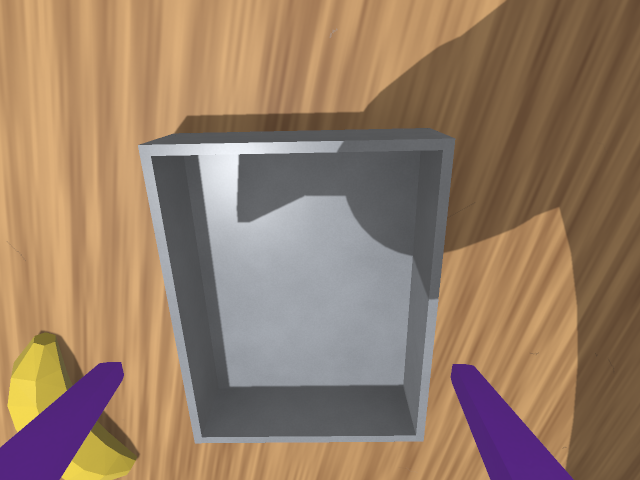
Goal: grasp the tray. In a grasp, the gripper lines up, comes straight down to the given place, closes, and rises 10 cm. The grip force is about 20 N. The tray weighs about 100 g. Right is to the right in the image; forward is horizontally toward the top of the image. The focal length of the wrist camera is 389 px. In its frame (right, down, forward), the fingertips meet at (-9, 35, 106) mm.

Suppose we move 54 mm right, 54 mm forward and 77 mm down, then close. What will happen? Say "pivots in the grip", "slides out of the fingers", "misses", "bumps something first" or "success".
bumps something first

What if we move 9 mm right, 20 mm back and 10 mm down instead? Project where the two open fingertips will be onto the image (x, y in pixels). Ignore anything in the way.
(176, 398) and (461, 400)

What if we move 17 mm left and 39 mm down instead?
(128, 297) and (373, 298)

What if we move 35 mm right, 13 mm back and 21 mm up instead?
(237, 474) and (621, 477)

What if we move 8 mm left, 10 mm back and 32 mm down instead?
(147, 330) and (397, 331)
